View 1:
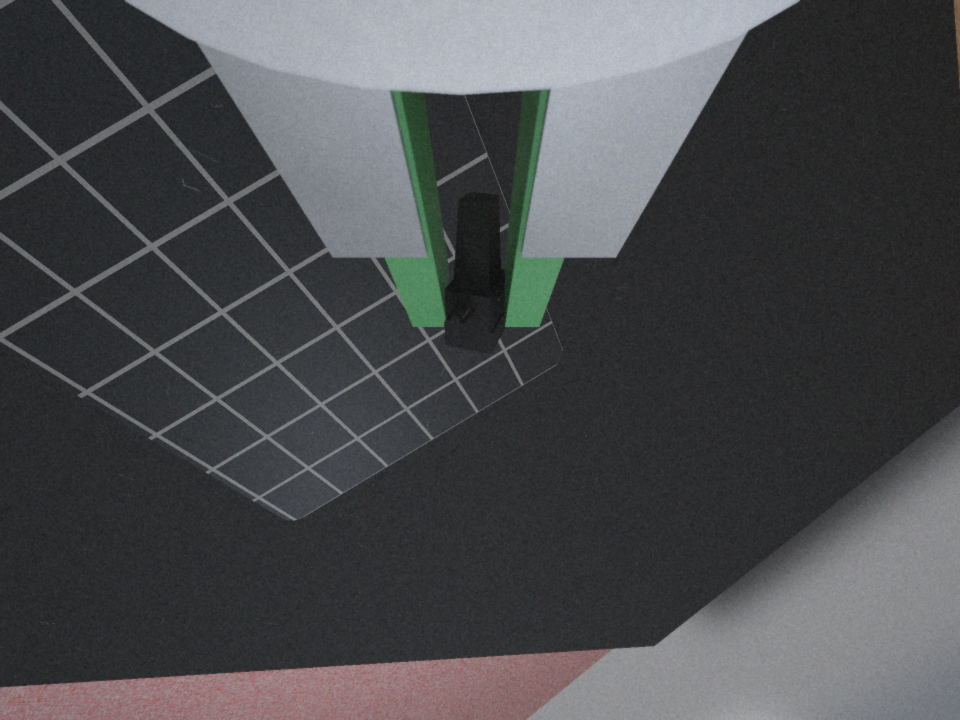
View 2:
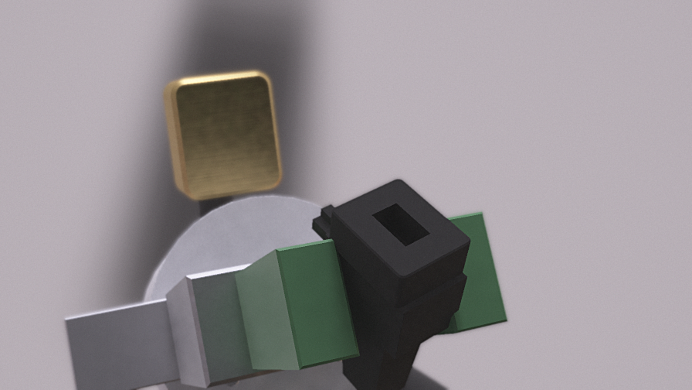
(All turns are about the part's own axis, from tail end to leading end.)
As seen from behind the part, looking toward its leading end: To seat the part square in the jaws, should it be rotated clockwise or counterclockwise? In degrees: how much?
counterclockwise, 17.9°
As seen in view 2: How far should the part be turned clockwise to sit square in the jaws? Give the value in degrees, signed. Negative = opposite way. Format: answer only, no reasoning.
17.9
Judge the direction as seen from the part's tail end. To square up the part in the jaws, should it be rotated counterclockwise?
yes
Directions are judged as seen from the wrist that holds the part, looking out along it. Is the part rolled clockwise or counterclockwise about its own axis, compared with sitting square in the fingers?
clockwise
